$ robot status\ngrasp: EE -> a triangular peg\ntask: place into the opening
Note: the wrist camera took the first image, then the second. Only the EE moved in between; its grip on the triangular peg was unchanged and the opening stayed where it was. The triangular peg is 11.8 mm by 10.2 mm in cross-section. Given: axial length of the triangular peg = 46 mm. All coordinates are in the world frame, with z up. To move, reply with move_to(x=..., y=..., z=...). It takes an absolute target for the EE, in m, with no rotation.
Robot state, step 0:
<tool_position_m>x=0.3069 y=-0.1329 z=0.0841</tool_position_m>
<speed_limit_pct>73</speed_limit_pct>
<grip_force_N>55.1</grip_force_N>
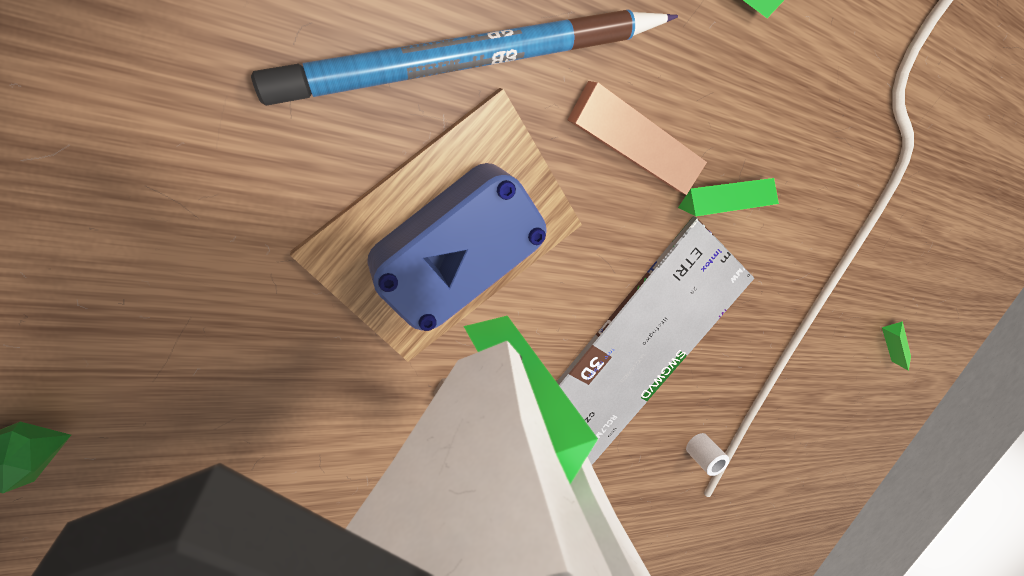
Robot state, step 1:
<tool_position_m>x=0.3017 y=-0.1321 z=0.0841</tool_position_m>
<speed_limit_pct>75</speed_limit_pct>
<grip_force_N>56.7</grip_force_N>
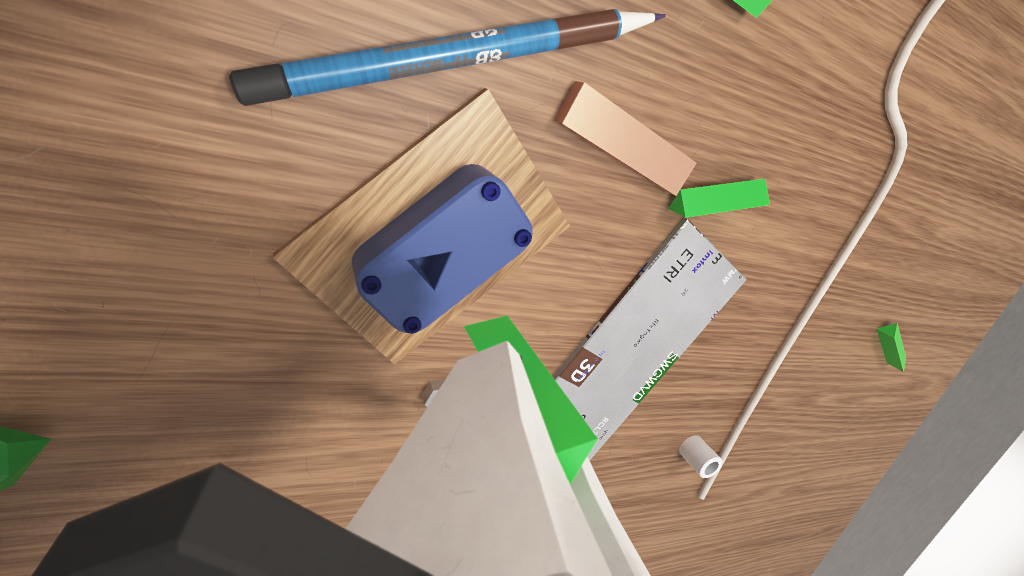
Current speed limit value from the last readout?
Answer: 75%
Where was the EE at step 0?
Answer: x=0.3069 y=-0.1329 z=0.0841
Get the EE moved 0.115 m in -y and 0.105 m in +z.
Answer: move_to(x=0.3017, y=-0.2471, z=0.1891)
